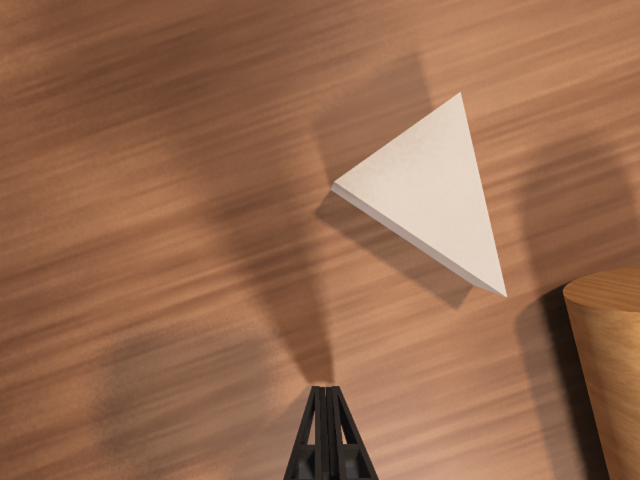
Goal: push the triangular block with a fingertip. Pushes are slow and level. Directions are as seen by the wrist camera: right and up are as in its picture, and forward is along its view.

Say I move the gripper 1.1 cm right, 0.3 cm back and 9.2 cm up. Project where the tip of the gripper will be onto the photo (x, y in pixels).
(357, 121)

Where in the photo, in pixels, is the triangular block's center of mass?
(422, 194)

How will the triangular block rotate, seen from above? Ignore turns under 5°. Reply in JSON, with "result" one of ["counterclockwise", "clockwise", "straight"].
{"result": "clockwise"}
